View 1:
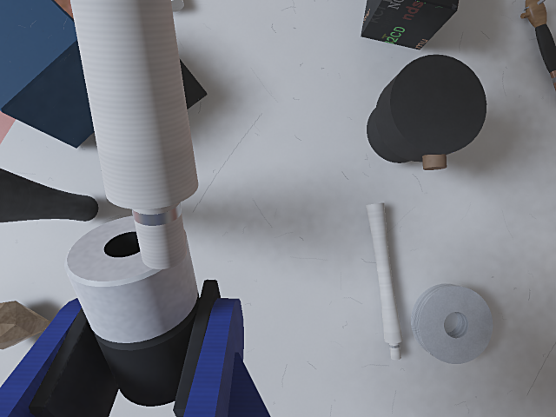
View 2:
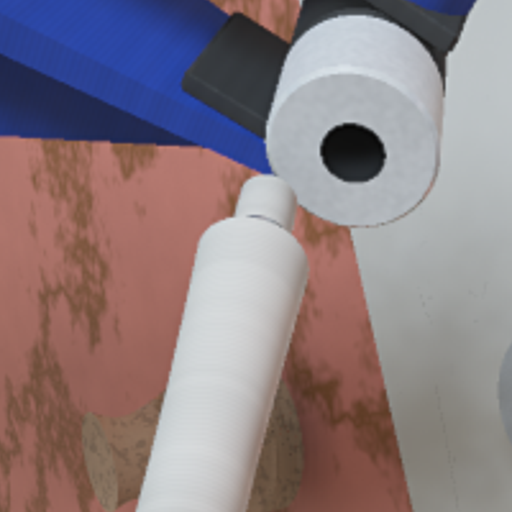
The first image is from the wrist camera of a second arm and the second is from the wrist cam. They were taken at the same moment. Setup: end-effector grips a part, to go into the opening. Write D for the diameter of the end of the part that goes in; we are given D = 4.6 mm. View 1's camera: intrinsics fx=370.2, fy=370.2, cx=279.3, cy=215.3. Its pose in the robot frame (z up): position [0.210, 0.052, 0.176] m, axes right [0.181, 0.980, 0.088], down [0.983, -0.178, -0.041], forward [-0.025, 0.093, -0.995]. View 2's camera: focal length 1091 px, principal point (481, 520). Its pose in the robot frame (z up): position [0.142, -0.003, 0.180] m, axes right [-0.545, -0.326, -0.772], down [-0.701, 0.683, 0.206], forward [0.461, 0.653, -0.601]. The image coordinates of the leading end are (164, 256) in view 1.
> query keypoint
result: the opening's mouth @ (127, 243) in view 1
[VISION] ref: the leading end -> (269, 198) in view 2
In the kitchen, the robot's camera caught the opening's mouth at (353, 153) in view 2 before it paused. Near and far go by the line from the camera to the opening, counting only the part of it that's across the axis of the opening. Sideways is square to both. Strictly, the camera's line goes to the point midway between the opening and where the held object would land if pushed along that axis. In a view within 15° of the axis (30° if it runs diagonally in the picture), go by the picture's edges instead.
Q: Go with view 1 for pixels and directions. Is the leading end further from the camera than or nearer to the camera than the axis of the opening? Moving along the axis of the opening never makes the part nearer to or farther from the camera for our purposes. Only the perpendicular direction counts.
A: nearer
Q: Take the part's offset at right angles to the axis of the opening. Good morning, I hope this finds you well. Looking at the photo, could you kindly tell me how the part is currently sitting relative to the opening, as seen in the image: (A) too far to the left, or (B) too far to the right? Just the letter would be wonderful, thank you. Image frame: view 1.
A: B
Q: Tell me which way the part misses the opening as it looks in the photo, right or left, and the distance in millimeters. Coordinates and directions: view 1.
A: Right, 4 millimeters
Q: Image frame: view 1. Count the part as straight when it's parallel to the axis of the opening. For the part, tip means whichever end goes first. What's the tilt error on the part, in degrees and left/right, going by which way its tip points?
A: 4° left
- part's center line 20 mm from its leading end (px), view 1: (132, 57)
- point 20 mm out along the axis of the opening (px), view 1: (71, 69)
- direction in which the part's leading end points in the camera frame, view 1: [-0.03, 0.85, 0.52]
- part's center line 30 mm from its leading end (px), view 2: (200, 475)
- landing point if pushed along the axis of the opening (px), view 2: (272, 188)
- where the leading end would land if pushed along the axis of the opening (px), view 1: (167, 266)
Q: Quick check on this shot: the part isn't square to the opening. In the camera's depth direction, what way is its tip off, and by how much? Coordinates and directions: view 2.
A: Toward the camera, 4°
